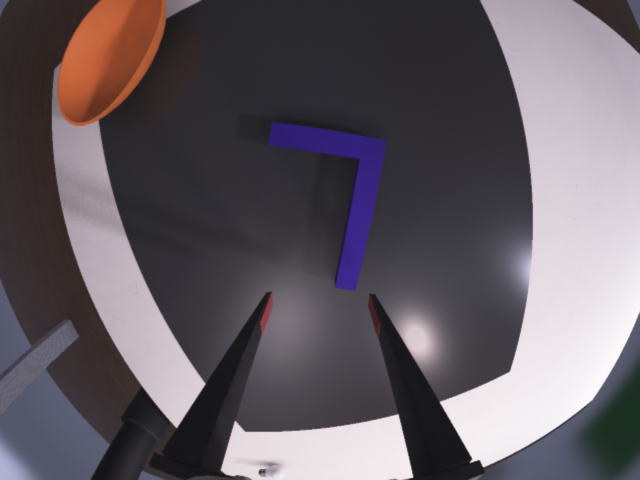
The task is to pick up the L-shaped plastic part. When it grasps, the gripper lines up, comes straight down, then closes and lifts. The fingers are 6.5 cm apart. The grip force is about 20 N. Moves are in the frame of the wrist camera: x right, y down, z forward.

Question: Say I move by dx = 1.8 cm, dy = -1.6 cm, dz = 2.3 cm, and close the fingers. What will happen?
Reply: It's held firmly, and lifts cleanly.

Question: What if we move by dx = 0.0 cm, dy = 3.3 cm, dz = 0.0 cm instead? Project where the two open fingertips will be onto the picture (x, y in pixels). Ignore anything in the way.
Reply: (274, 341) and (366, 343)

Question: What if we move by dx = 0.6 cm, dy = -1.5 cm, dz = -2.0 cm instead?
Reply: (275, 281) and (385, 283)
